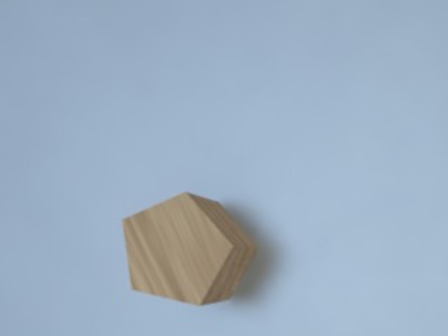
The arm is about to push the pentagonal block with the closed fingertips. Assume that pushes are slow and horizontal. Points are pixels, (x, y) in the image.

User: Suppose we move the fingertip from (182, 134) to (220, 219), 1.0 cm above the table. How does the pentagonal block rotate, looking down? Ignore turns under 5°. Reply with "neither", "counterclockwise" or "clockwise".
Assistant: clockwise
